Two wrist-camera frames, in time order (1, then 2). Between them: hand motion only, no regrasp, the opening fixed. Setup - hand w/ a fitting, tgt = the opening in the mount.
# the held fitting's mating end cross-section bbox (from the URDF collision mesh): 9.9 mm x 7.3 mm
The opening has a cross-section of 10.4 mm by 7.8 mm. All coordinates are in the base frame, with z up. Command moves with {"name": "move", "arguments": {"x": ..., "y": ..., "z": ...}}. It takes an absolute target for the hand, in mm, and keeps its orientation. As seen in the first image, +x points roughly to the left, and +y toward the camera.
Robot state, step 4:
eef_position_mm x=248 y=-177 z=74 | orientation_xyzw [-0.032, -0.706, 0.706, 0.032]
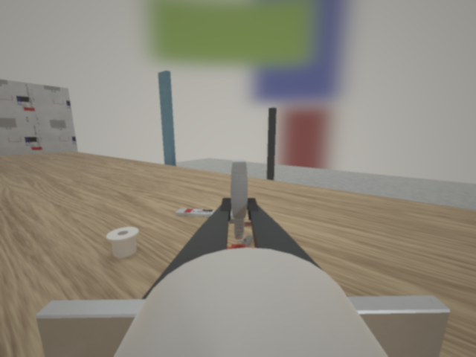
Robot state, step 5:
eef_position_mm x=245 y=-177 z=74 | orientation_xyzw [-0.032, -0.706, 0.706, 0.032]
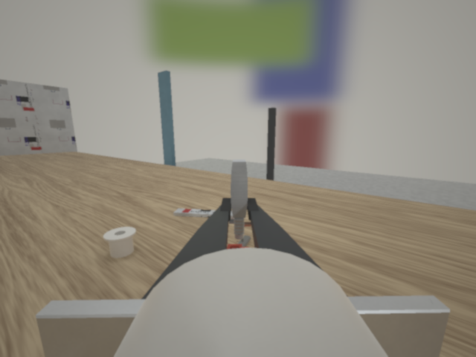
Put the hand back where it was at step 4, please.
{"name": "move", "arguments": {"x": 248, "y": -177, "z": 74}}
